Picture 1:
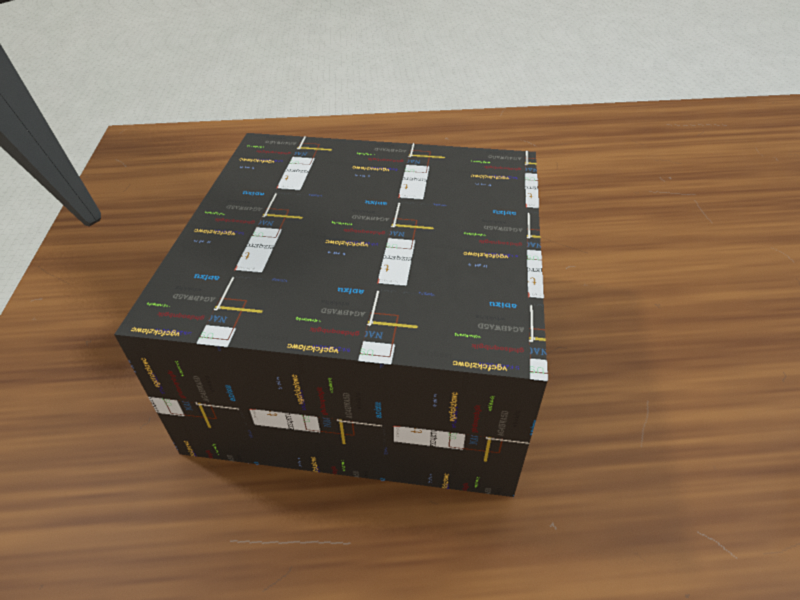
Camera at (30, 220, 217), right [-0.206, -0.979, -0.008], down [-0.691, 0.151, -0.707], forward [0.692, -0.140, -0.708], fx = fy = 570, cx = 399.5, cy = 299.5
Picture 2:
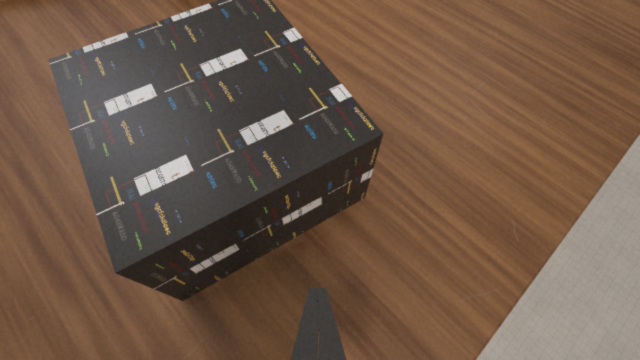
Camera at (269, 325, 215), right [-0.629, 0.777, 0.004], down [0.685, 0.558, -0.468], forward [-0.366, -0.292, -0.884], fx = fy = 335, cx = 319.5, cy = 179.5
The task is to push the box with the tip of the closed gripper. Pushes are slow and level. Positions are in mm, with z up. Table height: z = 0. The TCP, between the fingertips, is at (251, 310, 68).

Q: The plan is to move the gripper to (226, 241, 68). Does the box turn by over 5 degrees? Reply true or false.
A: false

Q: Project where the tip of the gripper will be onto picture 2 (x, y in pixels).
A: (243, 164)

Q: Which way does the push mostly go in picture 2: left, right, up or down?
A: up

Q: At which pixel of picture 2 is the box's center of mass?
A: (222, 135)

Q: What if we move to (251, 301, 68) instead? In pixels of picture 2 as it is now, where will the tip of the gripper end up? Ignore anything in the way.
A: (302, 279)

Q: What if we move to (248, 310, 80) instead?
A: (321, 280)

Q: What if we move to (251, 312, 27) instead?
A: (320, 307)

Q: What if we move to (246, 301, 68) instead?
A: (310, 269)

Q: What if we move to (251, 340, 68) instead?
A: (377, 342)

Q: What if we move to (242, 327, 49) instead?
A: (359, 307)
